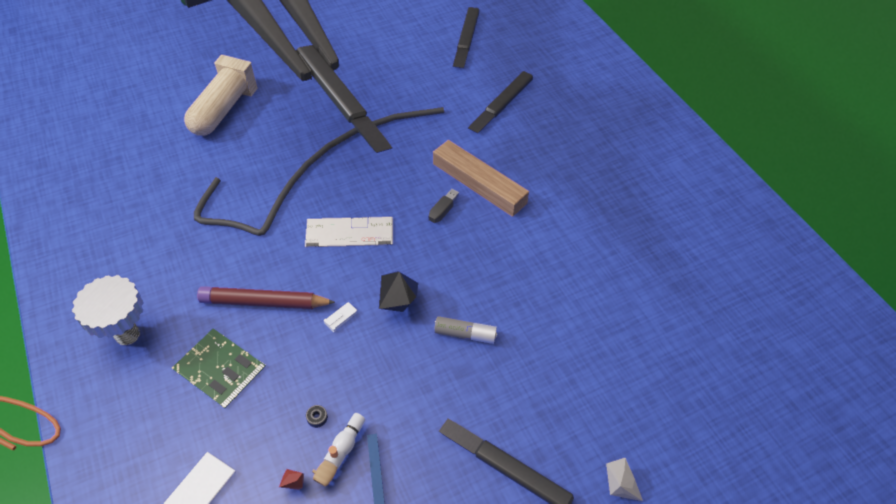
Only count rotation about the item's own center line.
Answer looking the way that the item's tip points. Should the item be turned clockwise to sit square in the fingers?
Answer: yes
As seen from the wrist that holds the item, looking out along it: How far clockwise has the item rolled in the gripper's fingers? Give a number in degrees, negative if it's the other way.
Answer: -14
